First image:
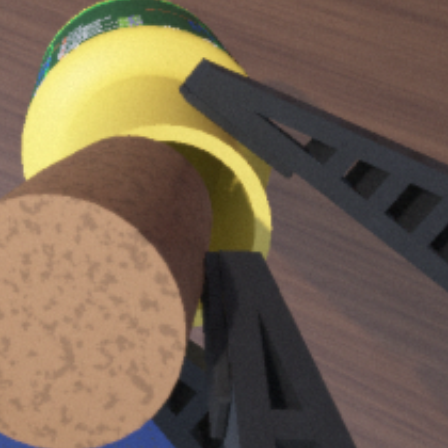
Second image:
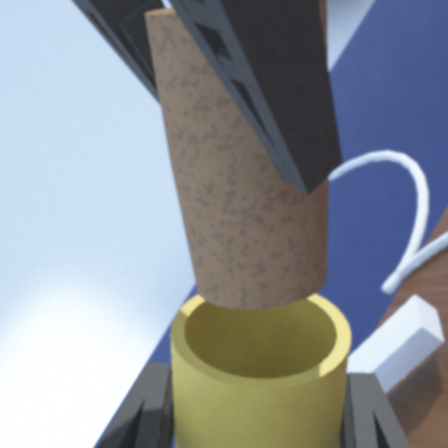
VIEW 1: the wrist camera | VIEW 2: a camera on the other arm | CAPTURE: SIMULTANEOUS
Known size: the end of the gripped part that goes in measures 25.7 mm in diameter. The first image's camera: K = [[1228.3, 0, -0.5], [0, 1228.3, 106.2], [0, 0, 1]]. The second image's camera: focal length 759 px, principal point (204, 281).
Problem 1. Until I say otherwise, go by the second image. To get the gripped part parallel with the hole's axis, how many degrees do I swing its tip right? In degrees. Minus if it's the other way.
-7
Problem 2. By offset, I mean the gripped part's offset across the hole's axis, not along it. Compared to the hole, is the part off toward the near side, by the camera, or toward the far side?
Toward the far side, 6.1 mm.
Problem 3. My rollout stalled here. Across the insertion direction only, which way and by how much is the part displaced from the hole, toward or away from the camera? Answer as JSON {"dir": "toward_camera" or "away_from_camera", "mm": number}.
{"dir": "away_from_camera", "mm": 6.1}
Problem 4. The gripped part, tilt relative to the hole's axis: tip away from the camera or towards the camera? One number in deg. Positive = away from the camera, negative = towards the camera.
-10
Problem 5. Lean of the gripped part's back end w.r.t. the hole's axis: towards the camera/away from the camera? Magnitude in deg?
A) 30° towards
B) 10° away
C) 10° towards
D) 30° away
B
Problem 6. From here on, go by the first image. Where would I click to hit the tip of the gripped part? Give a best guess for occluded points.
(130, 214)
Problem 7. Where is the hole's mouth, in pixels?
(162, 229)
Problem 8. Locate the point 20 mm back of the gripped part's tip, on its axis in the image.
(101, 255)
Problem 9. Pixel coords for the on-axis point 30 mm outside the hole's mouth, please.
(177, 299)
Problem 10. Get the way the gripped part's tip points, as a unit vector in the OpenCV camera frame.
[0.28, -0.16, 0.95]
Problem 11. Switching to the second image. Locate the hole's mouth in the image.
(260, 329)
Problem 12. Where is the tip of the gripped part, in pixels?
(261, 281)
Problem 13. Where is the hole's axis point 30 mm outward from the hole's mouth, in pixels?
(266, 165)
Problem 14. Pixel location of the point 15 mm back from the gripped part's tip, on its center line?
(253, 197)
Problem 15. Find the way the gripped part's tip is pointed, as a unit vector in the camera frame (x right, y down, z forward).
[0.12, 0.92, 0.38]
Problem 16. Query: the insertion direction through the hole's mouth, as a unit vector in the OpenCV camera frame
[0.01, 0.84, 0.54]
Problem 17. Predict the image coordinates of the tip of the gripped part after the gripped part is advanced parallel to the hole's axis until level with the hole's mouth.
(260, 309)
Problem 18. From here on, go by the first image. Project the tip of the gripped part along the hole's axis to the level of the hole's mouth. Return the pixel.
(129, 204)
